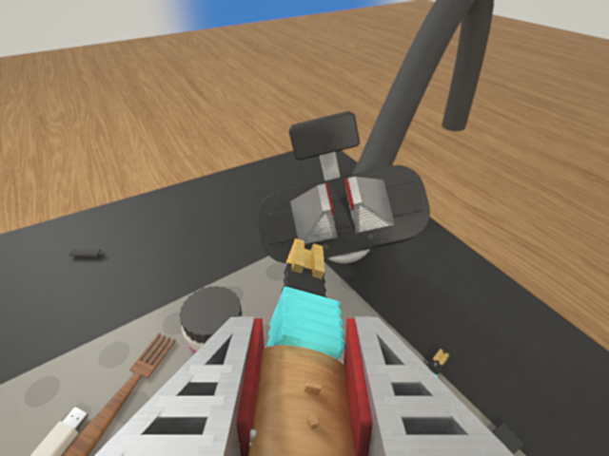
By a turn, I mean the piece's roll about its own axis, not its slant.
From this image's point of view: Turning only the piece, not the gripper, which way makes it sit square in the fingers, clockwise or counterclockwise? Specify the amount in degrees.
19° counterclockwise
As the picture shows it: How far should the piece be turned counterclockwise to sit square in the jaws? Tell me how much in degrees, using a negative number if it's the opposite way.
+19
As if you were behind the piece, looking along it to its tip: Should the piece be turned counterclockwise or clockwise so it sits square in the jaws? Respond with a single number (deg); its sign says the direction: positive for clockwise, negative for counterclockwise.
-19
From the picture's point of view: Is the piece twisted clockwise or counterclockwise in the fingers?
clockwise
